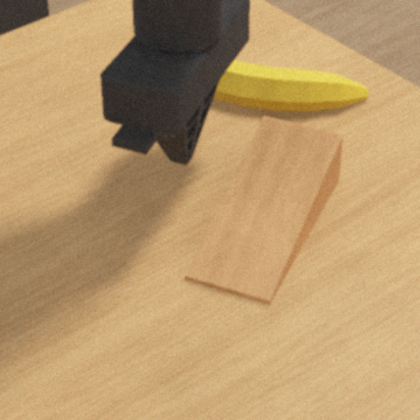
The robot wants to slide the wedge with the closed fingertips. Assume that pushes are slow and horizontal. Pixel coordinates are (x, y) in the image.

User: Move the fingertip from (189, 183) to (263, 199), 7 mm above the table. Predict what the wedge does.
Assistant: It slides along with almost no turn.
